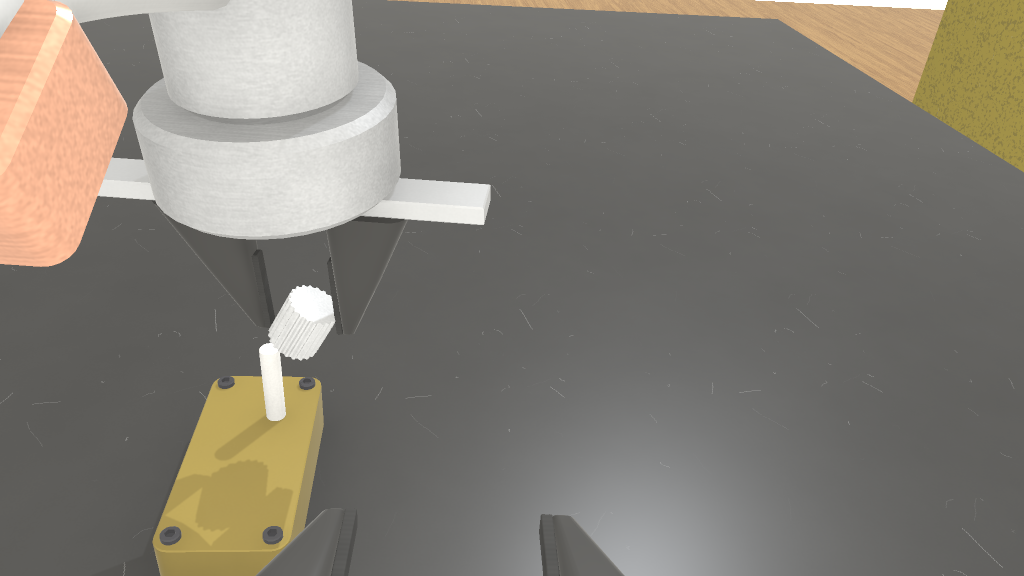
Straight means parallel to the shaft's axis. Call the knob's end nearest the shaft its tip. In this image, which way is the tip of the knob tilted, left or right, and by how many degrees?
Left, 25 degrees

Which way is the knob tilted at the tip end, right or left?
Left

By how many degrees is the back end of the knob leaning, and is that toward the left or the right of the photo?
25°, toward the right.

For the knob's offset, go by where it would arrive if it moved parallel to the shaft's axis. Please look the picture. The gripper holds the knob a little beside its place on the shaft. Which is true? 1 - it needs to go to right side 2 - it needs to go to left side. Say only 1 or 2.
2

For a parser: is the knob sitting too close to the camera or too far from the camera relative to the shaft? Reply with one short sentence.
It is too close to the camera.

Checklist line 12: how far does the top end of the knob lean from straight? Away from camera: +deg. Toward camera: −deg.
-13°
